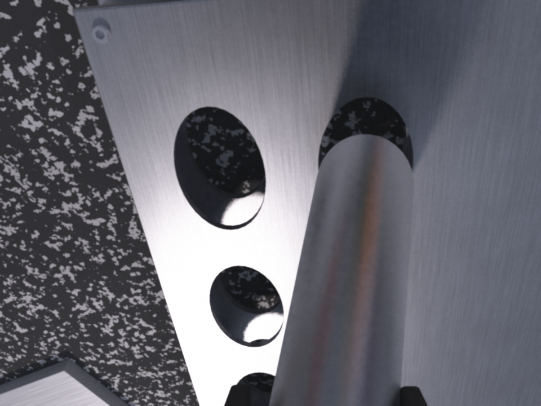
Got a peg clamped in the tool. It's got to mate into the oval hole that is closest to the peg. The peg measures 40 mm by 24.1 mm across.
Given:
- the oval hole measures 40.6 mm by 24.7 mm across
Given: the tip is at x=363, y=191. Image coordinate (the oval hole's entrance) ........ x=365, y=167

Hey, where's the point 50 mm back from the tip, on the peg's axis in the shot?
x=336, y=387
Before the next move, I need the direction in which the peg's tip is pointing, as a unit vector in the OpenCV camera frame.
[0.21, -0.78, 0.60]
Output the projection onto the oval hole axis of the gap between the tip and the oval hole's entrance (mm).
9.5 mm
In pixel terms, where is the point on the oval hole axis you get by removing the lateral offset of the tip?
x=367, y=188
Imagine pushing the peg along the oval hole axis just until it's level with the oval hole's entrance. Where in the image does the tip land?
x=361, y=170
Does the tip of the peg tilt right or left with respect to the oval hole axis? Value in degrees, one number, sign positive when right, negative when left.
10
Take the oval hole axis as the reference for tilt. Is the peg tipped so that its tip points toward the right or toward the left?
Its tip points toward the right.
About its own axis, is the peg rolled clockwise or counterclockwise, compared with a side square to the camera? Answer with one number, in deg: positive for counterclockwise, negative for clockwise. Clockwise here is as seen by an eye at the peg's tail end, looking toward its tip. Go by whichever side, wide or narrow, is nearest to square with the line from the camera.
1
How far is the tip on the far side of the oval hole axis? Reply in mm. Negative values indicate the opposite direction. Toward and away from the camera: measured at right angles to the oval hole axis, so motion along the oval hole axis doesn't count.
0.9
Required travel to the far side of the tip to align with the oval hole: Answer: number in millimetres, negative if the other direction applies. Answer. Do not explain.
-0.9
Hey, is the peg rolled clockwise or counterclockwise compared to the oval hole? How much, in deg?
Clockwise, 4°
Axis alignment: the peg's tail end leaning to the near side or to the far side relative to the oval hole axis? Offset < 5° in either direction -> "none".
Far side
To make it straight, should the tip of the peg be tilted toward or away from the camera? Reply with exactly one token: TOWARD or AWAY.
AWAY
